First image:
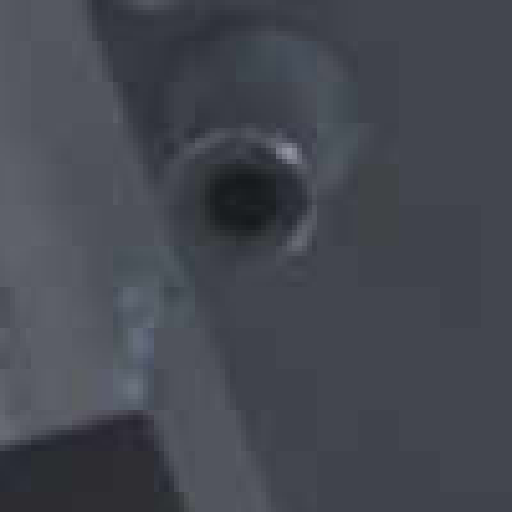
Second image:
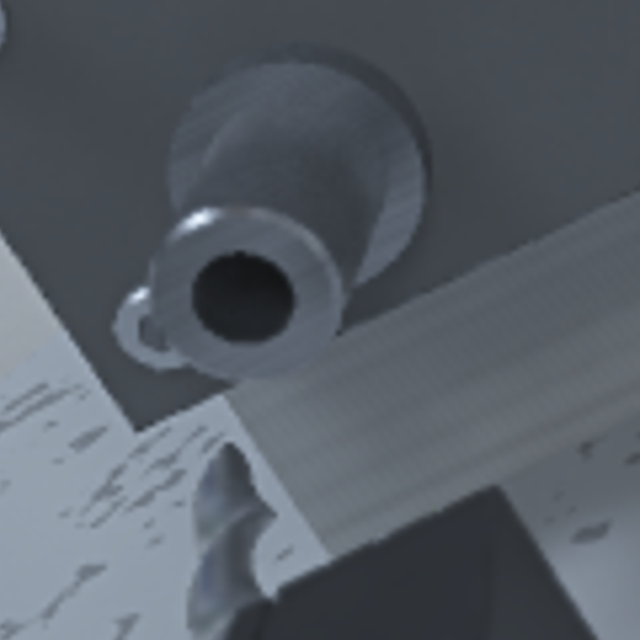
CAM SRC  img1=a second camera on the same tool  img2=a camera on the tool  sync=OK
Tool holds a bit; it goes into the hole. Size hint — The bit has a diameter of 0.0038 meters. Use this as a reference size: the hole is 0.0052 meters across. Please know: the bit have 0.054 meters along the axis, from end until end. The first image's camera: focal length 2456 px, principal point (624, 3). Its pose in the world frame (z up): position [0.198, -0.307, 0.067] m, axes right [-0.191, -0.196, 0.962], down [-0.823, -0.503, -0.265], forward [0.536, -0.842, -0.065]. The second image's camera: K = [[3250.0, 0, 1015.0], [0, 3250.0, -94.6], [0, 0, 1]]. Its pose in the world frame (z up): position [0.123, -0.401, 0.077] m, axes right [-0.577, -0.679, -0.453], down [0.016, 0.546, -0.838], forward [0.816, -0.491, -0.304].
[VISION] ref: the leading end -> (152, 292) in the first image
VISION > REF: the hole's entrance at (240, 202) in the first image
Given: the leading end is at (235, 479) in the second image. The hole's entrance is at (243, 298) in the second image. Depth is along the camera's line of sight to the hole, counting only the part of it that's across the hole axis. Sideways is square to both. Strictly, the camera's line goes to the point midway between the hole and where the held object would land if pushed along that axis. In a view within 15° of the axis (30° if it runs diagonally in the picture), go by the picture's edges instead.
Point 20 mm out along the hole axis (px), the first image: (198, 342)
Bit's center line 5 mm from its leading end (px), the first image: (144, 344)
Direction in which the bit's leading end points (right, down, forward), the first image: [-0.07, -0.52, 0.85]
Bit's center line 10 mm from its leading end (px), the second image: (233, 572)
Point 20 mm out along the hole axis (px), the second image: (153, 499)
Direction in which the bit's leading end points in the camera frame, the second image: [-0.22, -0.24, 0.94]
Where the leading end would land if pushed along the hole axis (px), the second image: (281, 365)
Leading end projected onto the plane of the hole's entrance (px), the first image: (180, 214)
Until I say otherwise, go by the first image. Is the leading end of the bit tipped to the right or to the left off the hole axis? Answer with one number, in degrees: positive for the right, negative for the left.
-6
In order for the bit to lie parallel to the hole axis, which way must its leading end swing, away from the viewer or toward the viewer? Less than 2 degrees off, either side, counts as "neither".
Away
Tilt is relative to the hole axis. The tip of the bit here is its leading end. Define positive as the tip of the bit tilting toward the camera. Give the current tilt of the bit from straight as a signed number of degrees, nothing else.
10
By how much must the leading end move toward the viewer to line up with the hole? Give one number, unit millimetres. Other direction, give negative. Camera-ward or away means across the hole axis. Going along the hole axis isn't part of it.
2
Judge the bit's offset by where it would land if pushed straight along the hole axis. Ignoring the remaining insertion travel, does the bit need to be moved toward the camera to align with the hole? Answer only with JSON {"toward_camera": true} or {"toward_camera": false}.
{"toward_camera": true}
